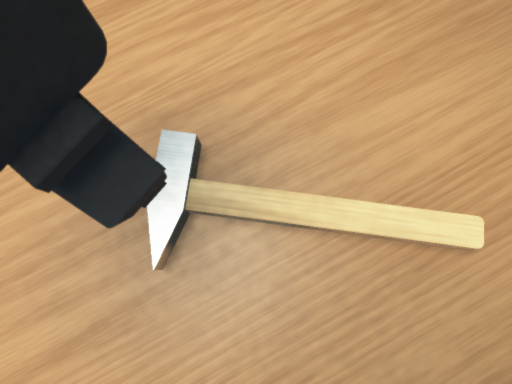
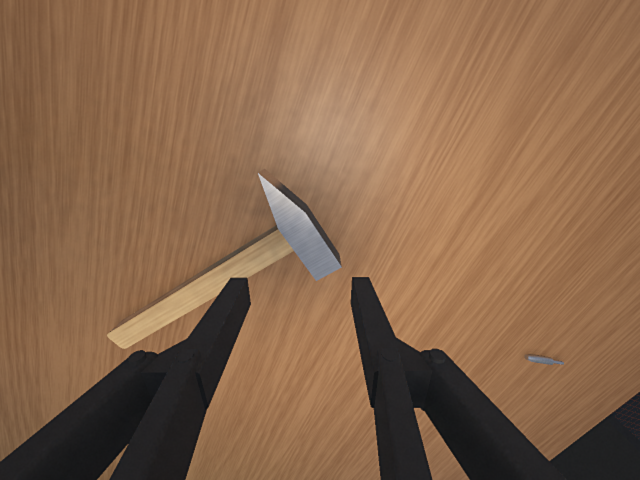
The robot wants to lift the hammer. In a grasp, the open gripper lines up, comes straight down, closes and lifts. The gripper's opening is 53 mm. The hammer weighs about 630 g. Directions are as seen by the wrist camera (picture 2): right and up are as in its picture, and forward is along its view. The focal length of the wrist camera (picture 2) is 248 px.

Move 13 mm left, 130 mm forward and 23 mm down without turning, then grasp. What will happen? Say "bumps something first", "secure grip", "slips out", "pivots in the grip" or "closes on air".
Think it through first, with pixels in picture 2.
Open fingertips: [272, 287] and [323, 287]
Their height above the table: 15 mm
Way in: clear.
Between the pads: nothing. They close 8 mm to the side of it.
Answer: closes on air

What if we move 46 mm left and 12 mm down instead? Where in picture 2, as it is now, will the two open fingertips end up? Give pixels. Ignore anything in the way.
[160, 314] and [262, 314]

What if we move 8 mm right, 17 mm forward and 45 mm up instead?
[271, 209] and [360, 208]

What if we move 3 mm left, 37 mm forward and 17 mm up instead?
[260, 254] and [339, 254]

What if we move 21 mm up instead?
[249, 252] and [351, 251]
